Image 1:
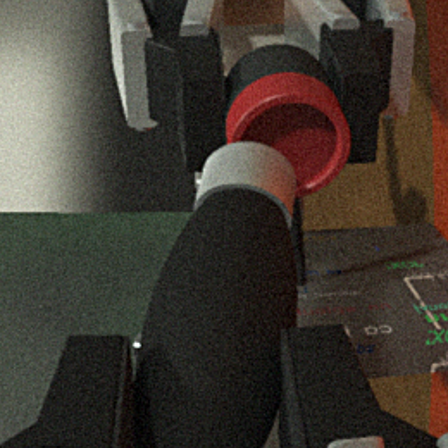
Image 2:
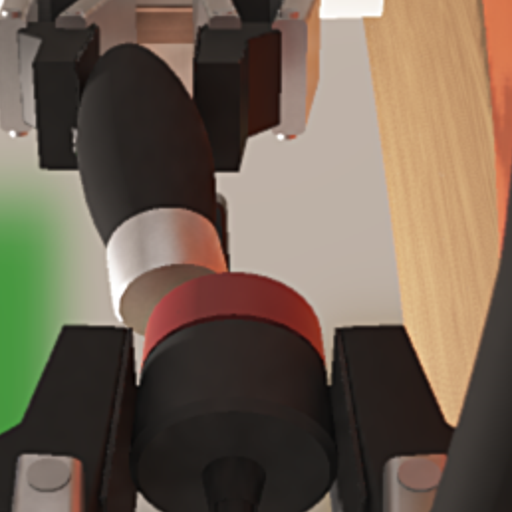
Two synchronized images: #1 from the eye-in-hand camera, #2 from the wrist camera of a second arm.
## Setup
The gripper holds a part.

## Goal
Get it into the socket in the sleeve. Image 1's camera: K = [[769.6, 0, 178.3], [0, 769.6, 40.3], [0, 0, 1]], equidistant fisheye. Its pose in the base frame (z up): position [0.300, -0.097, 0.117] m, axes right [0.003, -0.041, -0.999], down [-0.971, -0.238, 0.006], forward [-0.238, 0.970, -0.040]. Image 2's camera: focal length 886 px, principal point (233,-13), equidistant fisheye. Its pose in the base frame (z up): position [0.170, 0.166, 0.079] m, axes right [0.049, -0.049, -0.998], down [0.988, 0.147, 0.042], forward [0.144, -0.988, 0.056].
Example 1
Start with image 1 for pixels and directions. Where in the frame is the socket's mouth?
(290,148)

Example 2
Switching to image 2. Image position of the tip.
(174,303)

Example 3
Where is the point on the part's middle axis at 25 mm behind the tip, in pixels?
(152,199)

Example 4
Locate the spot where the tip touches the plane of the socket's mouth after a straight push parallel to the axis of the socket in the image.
(171,335)

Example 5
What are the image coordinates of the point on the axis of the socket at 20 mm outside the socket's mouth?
(233,265)

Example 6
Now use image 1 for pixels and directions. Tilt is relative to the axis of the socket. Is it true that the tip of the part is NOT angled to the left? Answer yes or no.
yes

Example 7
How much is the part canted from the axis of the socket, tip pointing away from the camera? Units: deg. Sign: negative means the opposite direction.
-9

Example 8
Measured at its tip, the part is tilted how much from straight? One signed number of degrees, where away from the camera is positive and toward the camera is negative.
-9°

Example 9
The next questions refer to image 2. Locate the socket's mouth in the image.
(233,340)

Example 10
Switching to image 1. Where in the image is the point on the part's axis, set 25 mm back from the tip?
(232,270)

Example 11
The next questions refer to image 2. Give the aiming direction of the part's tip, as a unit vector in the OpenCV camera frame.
[0.20, 0.46, -0.86]

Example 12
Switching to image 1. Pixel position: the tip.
(250,175)

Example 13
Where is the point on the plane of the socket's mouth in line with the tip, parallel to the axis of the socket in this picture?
(247,154)

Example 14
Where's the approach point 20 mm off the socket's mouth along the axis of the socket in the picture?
(303,202)
